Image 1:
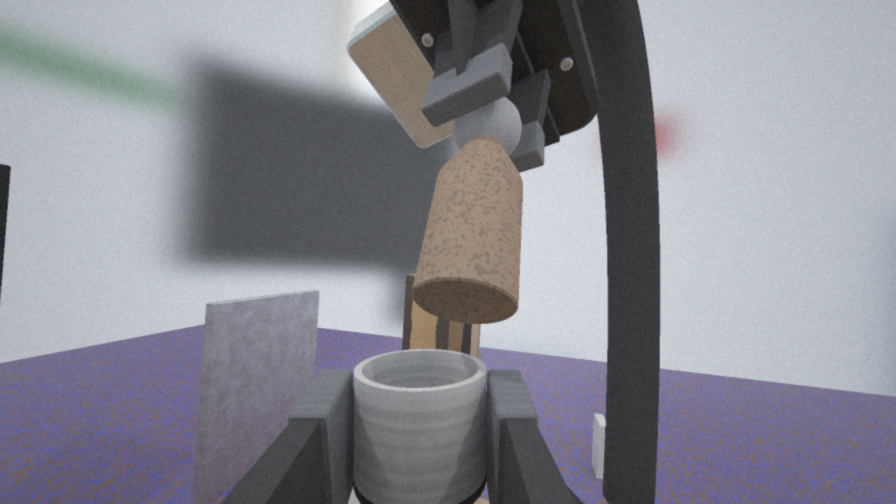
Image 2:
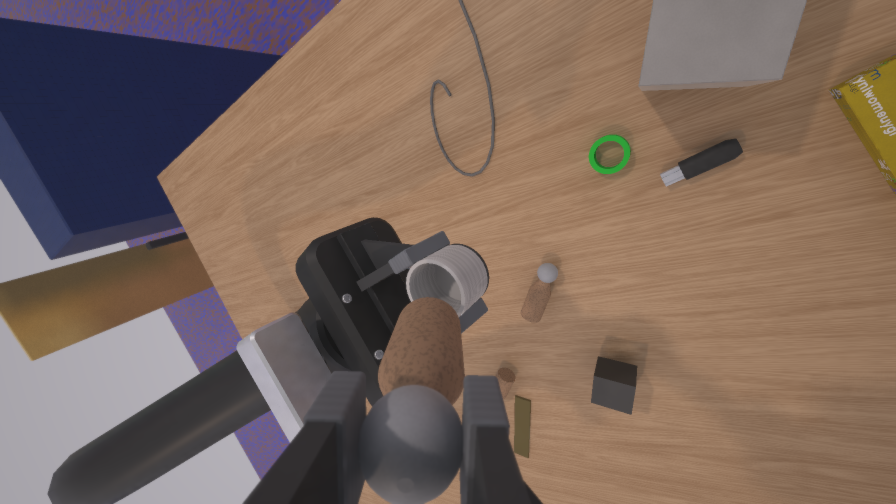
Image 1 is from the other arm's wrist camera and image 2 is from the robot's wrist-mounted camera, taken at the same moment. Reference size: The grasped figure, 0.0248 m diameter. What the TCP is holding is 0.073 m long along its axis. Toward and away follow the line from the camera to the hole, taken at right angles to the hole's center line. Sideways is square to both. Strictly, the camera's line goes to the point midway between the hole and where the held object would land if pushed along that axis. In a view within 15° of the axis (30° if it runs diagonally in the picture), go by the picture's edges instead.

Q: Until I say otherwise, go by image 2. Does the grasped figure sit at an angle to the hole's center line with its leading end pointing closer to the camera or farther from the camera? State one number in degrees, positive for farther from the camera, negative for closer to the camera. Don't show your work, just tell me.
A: +29
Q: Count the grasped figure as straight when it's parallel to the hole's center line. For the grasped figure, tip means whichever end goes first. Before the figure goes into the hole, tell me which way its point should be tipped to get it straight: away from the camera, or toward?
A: Toward
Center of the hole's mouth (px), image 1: (421, 366)
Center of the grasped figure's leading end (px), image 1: (463, 304)
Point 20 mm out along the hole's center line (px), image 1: (421, 278)
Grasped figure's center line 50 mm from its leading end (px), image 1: (483, 155)
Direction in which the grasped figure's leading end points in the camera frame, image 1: [-0.15, 0.84, -0.52]
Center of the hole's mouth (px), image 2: (434, 292)
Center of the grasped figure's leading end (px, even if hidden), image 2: (428, 327)
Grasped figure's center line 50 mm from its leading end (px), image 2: (417, 405)
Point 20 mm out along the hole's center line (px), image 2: (405, 312)
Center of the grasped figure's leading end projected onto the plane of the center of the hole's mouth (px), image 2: (446, 311)
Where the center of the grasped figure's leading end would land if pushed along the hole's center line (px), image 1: (463, 365)
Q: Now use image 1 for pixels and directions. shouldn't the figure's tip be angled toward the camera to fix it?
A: no
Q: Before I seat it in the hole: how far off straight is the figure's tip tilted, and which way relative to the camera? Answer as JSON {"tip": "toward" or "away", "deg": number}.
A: {"tip": "toward", "deg": 31}
